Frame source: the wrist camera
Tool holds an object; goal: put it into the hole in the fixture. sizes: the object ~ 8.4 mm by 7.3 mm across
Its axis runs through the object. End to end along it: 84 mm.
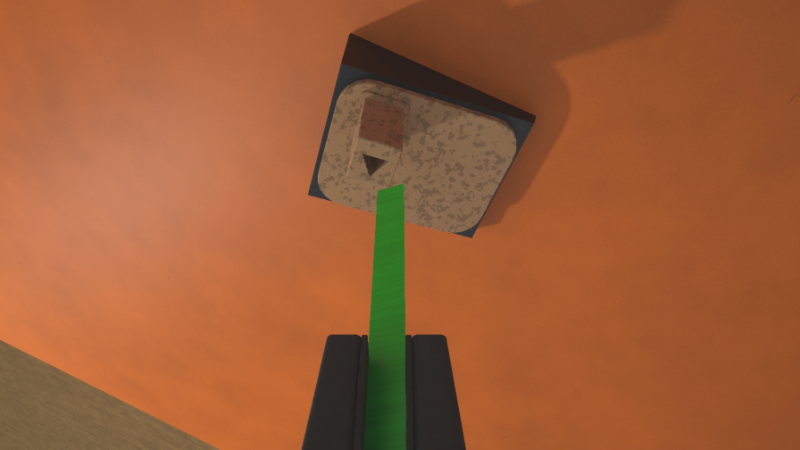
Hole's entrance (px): (373, 164)
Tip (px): (393, 192)
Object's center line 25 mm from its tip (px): (392, 248)
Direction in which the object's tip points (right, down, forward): [0.00, -0.63, 0.77]
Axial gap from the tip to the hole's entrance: 1.49 cm
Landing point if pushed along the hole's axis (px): (395, 165)
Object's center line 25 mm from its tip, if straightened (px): (390, 248)
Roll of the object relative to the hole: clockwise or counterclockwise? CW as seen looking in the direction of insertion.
Counterclockwise
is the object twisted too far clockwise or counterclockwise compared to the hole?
counterclockwise
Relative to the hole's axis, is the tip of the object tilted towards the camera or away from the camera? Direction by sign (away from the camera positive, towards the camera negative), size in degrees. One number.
0
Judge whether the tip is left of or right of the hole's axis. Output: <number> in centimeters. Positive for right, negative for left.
0.69
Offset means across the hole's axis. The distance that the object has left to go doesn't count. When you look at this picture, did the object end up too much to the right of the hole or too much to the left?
right
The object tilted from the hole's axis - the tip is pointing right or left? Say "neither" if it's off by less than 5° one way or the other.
neither
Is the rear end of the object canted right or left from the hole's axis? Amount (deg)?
1° right
